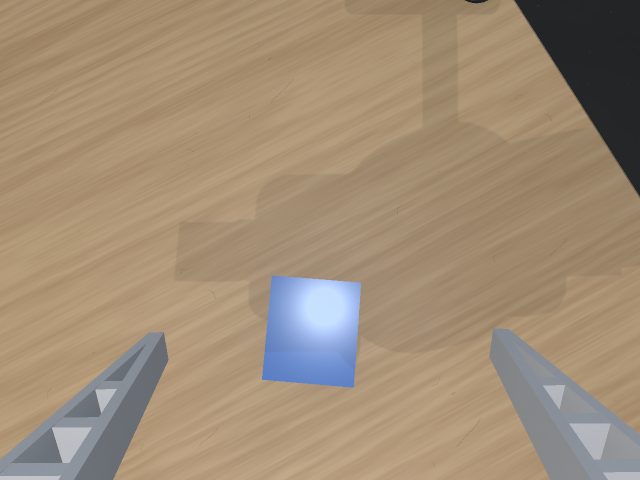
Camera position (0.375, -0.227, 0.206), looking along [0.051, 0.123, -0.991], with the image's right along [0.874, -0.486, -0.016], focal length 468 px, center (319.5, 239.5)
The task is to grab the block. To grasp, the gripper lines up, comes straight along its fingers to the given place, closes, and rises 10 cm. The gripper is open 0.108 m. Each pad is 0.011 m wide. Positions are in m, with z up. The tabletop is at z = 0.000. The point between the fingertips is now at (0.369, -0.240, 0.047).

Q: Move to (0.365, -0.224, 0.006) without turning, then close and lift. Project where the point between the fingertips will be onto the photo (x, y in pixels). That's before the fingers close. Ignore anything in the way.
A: (301, 307)

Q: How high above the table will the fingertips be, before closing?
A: 0.006 m

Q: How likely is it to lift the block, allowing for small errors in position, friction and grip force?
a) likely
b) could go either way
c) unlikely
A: a

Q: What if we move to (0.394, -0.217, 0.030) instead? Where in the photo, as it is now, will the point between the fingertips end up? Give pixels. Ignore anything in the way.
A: (357, 253)

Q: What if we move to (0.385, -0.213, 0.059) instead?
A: (331, 248)

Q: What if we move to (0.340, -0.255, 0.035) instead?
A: (278, 421)

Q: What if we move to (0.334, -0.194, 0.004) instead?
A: (205, 280)
